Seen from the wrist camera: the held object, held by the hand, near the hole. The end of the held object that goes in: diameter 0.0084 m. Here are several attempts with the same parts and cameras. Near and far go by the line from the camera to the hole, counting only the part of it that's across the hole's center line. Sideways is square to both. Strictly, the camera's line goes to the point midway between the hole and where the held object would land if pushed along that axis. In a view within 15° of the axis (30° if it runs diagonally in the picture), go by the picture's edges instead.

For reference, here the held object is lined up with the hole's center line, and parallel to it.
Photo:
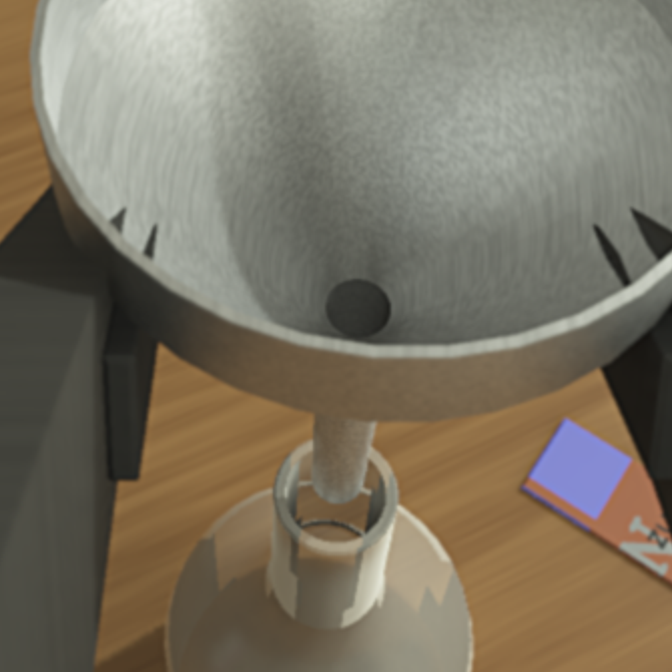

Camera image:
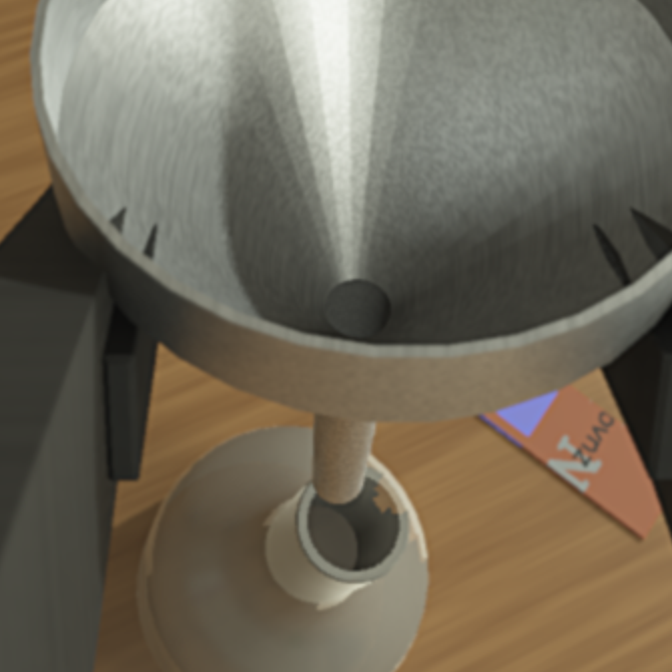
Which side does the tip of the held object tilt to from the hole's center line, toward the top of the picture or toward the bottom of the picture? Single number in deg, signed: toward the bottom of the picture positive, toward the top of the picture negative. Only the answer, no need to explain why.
13
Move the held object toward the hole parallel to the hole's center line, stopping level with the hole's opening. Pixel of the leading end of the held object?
x=314, y=499

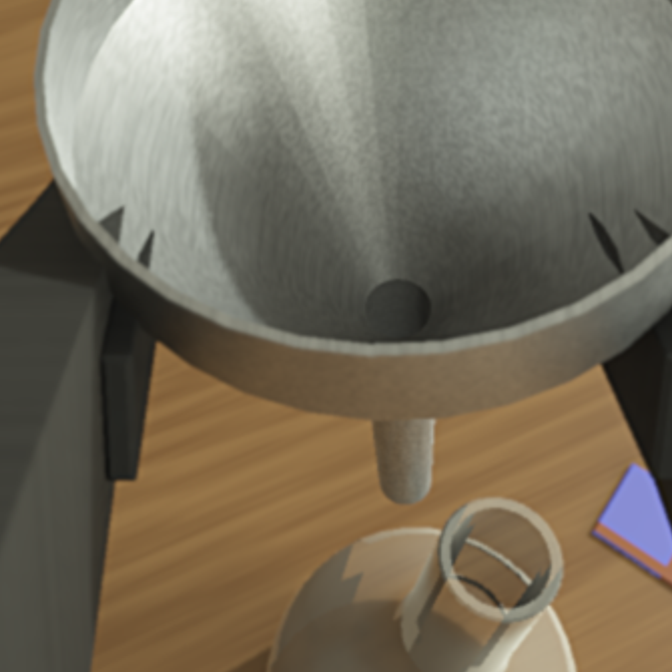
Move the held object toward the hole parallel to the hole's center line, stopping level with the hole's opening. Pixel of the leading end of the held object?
x=396, y=502

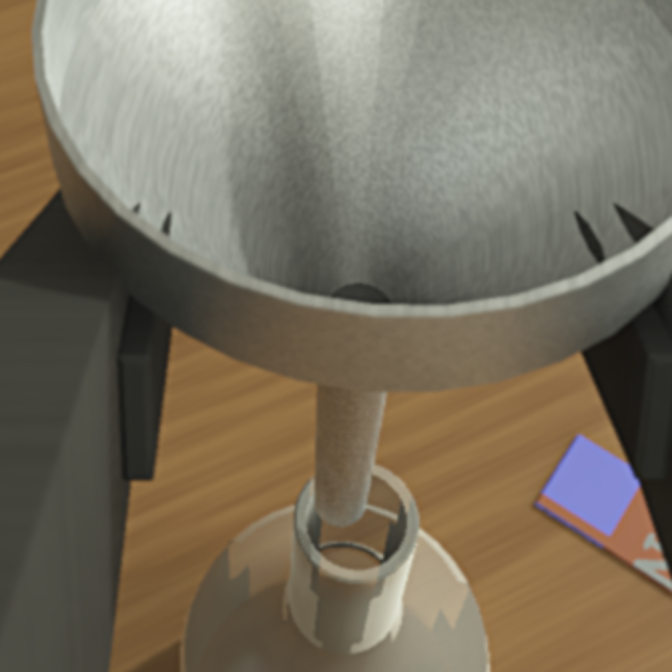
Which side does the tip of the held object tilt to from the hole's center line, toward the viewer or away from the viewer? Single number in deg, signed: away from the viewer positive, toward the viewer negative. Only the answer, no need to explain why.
-3
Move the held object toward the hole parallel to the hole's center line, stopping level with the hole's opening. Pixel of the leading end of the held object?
x=337, y=519

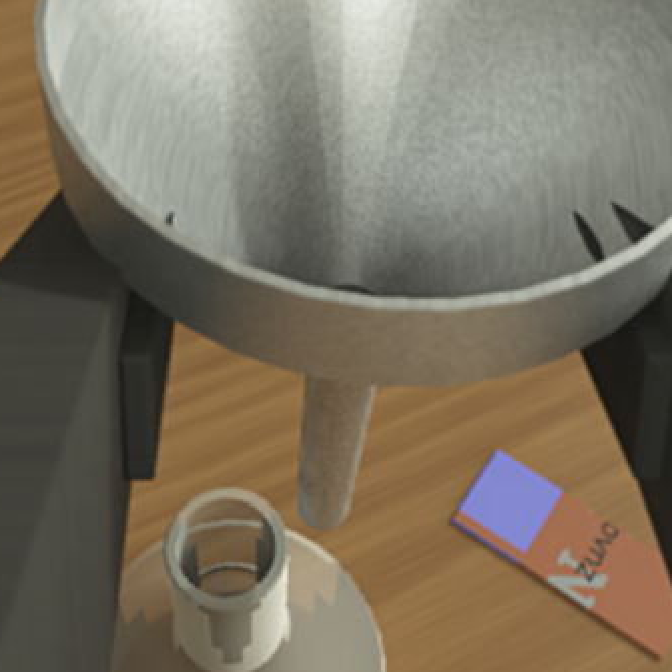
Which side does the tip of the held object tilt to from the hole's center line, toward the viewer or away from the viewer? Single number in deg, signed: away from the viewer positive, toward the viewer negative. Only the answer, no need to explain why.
-4
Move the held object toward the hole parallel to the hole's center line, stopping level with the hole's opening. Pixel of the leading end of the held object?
x=319, y=537

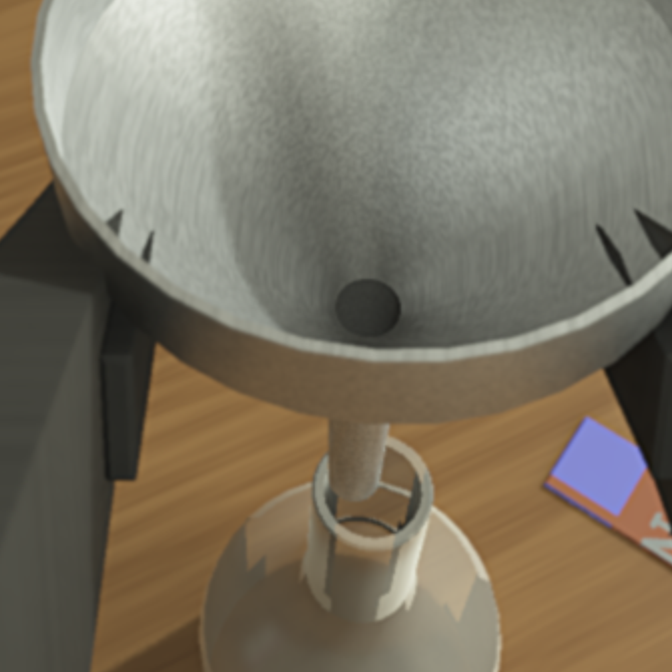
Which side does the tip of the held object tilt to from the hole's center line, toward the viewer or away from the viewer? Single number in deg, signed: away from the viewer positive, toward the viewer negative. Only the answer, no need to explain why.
0
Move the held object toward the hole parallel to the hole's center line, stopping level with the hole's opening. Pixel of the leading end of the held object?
x=350, y=504

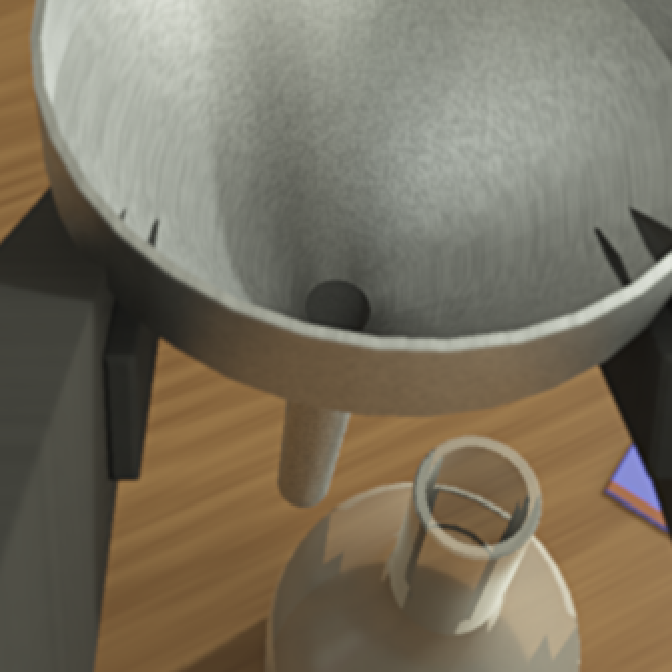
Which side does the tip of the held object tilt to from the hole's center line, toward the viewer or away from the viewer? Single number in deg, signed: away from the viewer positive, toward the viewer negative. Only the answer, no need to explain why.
-1
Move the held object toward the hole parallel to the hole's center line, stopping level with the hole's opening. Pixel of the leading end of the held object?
x=302, y=486

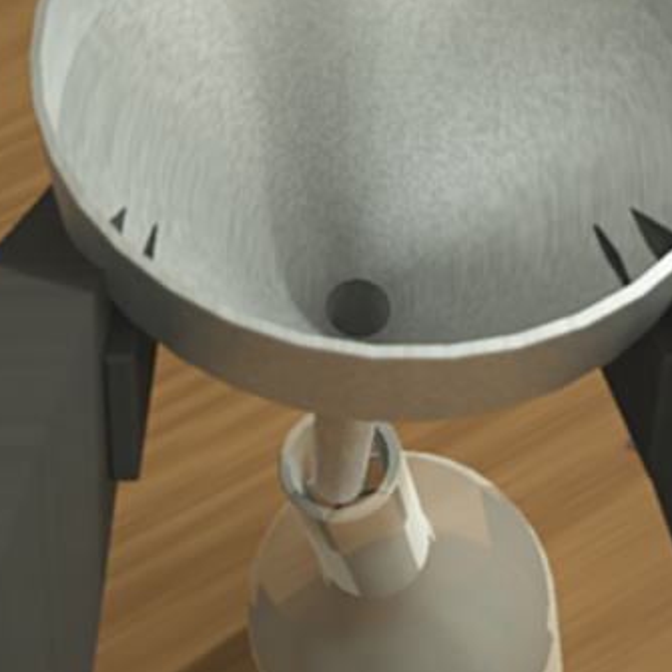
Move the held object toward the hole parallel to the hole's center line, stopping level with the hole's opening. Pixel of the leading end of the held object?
x=340, y=485
